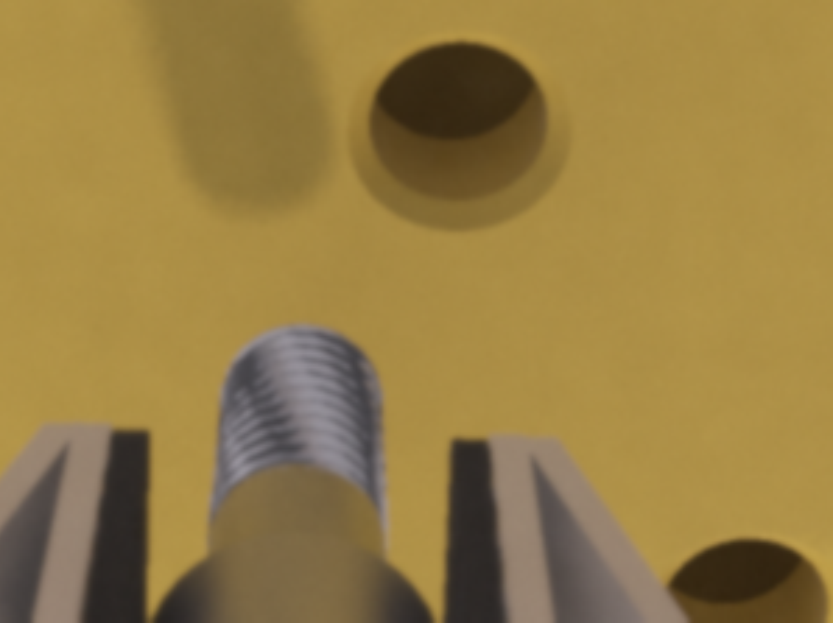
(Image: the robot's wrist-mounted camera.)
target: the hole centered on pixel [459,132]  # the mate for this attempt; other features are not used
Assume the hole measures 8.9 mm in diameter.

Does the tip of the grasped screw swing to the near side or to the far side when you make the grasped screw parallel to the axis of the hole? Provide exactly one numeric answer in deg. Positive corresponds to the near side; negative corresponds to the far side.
6
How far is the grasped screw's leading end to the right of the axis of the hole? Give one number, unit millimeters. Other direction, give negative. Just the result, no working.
-8
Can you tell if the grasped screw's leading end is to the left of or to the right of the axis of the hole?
left
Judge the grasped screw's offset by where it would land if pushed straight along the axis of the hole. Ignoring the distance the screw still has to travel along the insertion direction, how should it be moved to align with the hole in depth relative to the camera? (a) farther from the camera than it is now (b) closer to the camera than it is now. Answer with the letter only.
b
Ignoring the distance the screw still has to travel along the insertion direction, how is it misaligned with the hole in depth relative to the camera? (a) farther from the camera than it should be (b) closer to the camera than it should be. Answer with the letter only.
a
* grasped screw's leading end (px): [301, 395]
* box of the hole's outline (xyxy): [369, 51, 550, 212]
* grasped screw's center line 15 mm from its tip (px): [296, 568]
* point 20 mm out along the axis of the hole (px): [486, 368]
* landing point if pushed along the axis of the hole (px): [301, 318]
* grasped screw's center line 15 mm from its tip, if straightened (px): [303, 600]
